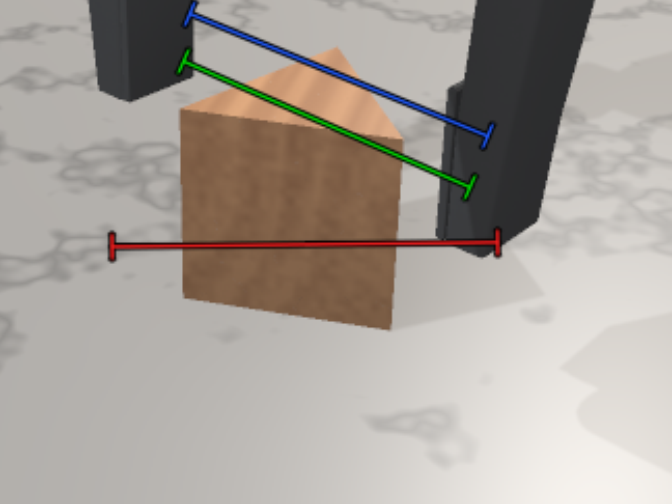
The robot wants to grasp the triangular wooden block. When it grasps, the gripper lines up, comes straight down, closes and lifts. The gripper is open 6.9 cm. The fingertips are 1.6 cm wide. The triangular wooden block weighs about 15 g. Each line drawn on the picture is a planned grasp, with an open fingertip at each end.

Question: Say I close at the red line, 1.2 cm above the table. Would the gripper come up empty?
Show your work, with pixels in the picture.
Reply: Open fingertips: (112, 246) and (497, 242)
Way in: clear.
The fingers overlap it by 2.6 cm from their tips.
Width at the pads: 3.6 cm
Once gripped, the pads press on it about 5° from head-on.
Weight: about 15 g
Center of mass: (304, 191), 0.8 cm horizontally from the middle of where it's gripped
The pads can hold that.
Answer: No
